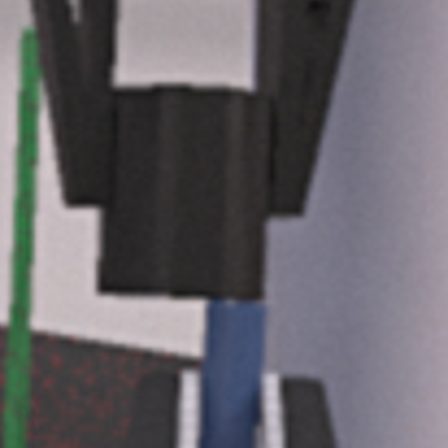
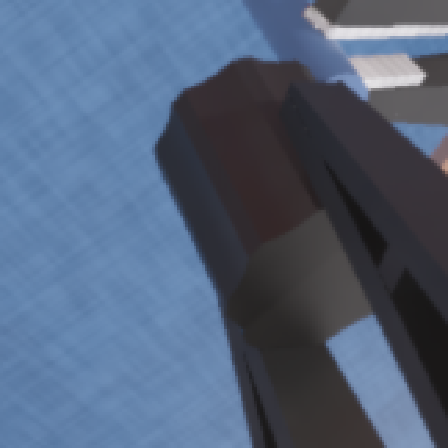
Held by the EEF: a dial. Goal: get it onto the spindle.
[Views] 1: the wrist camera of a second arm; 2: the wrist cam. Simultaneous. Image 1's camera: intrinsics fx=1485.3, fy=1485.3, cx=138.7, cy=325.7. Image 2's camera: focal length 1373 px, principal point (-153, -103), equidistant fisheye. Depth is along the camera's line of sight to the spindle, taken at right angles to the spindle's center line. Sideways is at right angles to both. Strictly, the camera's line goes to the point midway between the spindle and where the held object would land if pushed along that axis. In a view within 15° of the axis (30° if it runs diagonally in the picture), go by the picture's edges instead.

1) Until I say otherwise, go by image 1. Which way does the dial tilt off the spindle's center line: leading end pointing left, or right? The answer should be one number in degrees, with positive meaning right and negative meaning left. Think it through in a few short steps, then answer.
Leading end at (179, 298)
20 mm back along its center line: (186, 109)
If it were straight, that would be at (194, 111)
The difference has a component of 7.6 px left
At about 9.45 px/mm, that's 7.6 / 9.45 = 0.8 mm
Its back end leans asin(0.8 / 20) = 2° that way, so its leading end points right
Final answer: 2

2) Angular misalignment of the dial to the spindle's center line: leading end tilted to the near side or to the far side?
Far side

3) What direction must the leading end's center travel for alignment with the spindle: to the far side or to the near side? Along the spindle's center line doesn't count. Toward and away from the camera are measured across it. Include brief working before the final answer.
Image 1: leading end at (179, 298), spindle at (237, 304)
Image 2: leading end at (240, 127), spindle at (339, 100)
Let g be the gap along the axis, d the offset away from image 1's camera, and s the offset to the right in image 1
s ≈ -5.9 mm
In image 1 it looks 0.1 mm out along the axis: 1.0 g - 0.08 d = 0.1
In image 2 it looks -3.2 mm out along the axis: 0.67 g - 0.65 d - 0.36 s = -3.2
Solving: g = 0.8 mm, d = 9.0 mm
Final answer: Near side
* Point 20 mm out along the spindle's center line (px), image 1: (252, 105)
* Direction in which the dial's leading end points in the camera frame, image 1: [-0.04, 1.00, 0.01]
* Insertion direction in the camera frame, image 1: [-0.08, 1.00, -0.06]
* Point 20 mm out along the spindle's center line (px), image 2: (419, 225)
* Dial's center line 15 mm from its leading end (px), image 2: (296, 231)
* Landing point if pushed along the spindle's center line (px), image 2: (237, 122)
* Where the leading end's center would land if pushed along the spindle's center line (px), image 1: (179, 306)
